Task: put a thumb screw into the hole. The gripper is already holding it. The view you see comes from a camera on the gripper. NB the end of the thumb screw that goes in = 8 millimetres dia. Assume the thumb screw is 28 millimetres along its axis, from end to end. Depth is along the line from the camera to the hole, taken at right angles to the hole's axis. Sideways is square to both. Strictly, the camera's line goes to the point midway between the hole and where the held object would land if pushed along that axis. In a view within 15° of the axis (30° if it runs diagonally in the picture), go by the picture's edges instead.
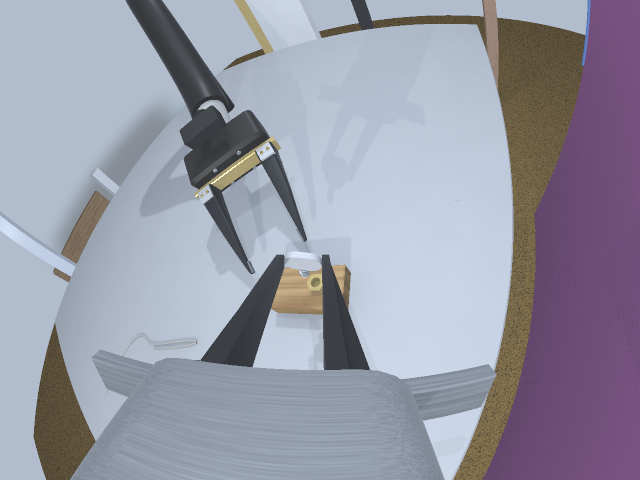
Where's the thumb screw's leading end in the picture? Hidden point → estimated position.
(304, 272)

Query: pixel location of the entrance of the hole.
(315, 282)

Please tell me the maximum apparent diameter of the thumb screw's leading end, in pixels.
10

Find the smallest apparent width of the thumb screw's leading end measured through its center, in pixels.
9

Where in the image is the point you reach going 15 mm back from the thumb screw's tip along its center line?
(303, 264)

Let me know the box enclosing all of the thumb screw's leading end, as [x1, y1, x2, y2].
[299, 268, 309, 277]

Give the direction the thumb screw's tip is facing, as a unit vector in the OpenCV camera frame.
[0.00, 0.54, 0.84]

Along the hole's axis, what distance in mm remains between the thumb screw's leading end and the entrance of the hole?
26.3 mm

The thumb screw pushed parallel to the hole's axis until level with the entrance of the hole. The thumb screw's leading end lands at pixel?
(317, 284)

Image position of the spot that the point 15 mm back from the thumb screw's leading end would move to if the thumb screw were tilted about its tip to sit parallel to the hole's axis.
(296, 264)

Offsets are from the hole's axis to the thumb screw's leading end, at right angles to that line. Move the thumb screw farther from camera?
Yes

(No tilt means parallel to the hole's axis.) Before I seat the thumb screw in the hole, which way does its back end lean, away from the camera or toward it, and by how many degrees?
Toward the camera, by 13.9 degrees.

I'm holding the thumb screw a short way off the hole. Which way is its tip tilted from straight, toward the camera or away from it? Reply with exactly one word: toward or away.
away

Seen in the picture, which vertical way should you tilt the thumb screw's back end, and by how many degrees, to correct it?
Down, 15.9°

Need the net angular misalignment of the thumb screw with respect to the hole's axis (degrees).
21.0
